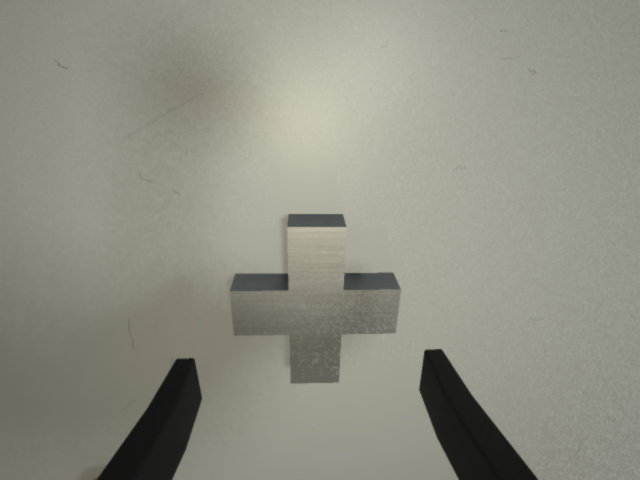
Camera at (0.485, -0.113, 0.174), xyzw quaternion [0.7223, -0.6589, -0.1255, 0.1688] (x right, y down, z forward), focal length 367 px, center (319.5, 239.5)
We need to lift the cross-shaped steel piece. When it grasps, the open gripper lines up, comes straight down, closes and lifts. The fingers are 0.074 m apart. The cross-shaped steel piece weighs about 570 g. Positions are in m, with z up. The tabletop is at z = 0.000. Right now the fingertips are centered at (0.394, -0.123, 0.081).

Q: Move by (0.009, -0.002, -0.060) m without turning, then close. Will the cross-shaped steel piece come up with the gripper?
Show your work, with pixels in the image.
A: Open fingertips: (234, 269) and (391, 264)
Their height above the table: 0.021 m
Way in: clear.
Between the pads: nothing. They close 0.004 m short of it.
Answer: No
